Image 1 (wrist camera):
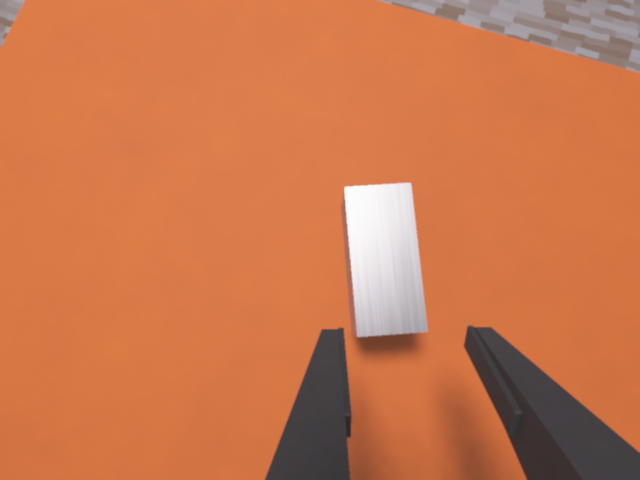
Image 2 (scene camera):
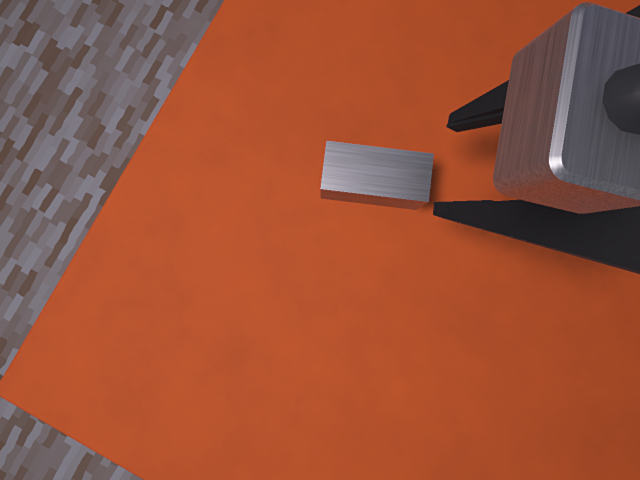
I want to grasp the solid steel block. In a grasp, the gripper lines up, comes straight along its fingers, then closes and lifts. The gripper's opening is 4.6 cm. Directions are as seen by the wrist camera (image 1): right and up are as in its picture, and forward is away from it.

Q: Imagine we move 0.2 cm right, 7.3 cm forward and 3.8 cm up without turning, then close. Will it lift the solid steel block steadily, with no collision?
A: Yes

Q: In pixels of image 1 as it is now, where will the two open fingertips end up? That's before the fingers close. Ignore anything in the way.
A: (340, 237) and (420, 236)

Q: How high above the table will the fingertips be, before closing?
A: 2.3 cm
